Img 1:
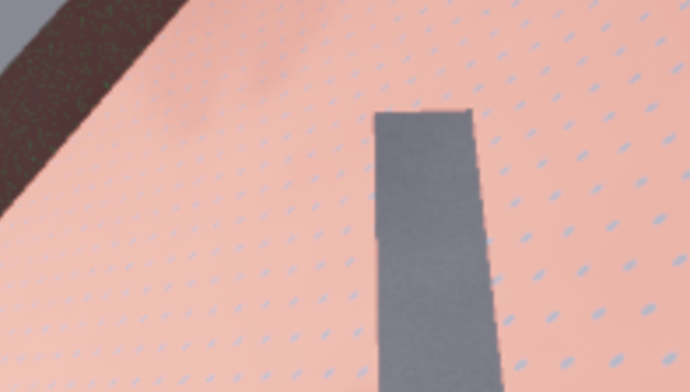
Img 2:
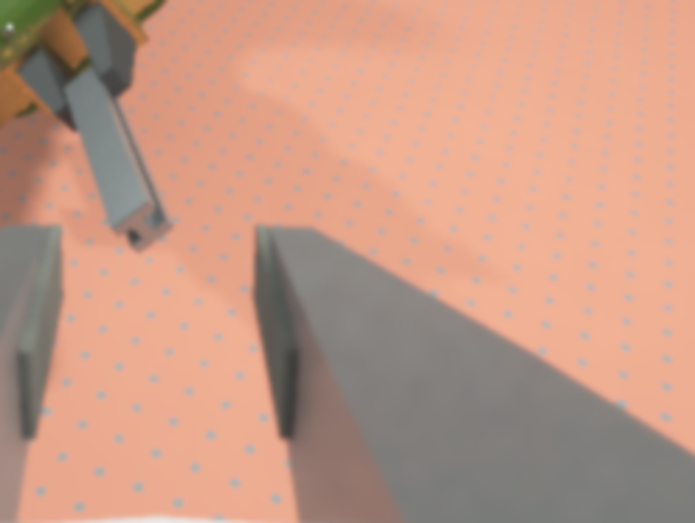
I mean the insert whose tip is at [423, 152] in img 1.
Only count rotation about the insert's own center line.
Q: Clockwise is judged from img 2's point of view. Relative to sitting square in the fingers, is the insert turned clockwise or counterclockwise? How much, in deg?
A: Clockwise, 1°
